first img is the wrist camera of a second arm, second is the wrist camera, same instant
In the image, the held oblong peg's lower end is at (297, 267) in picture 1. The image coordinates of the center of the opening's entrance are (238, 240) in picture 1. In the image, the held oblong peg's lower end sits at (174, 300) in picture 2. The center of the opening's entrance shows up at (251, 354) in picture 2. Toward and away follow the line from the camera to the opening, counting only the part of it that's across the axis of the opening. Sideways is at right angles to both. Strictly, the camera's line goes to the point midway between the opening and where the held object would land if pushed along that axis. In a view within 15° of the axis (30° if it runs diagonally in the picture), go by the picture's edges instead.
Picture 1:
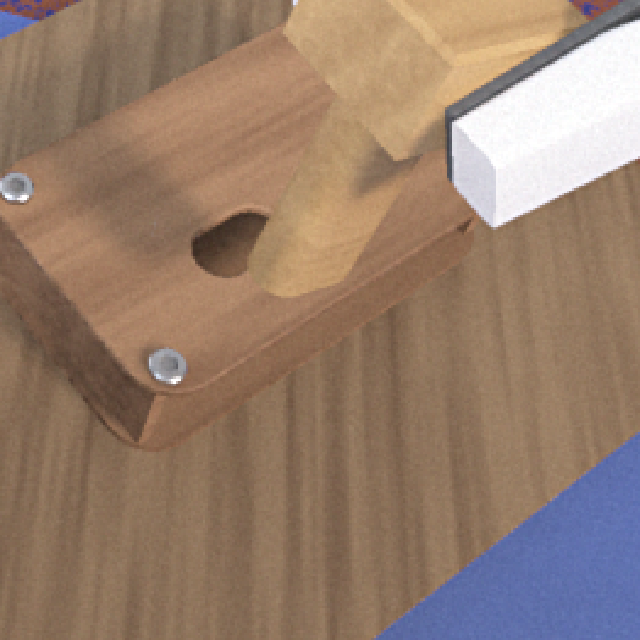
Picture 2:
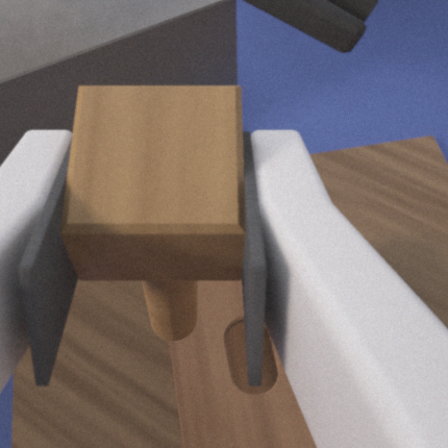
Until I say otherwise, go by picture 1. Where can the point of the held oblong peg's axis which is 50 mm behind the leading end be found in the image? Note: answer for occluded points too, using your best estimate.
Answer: (433, 33)
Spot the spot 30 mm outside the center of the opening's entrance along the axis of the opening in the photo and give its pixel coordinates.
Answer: (280, 135)
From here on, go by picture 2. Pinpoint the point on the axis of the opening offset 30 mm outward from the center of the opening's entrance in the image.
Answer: (251, 285)
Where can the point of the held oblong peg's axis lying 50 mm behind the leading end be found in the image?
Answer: (160, 183)
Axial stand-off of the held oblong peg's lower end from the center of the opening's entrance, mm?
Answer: 17.5 mm
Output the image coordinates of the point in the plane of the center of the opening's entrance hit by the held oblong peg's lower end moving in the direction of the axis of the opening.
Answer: (180, 338)
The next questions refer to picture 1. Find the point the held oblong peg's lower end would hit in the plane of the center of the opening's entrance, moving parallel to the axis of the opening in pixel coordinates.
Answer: (270, 323)
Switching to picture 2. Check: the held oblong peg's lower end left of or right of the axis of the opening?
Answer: left
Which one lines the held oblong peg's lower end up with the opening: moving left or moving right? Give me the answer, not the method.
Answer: right
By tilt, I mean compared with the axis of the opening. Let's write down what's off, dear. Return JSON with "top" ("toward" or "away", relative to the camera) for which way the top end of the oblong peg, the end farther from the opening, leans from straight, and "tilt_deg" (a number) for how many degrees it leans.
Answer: {"top": "toward", "tilt_deg": 9.2}
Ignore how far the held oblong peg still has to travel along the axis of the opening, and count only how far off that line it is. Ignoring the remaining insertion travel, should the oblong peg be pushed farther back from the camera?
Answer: No.
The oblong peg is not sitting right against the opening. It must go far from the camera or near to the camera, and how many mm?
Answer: Near to the camera, by 5.2 mm.
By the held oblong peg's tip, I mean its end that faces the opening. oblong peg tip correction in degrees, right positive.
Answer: 1.6
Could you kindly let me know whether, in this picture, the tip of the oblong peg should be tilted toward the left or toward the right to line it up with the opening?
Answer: The tip should be tilted toward the right.
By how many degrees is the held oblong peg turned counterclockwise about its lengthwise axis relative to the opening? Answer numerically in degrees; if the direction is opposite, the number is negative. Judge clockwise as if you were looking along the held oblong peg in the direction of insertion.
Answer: -9.6
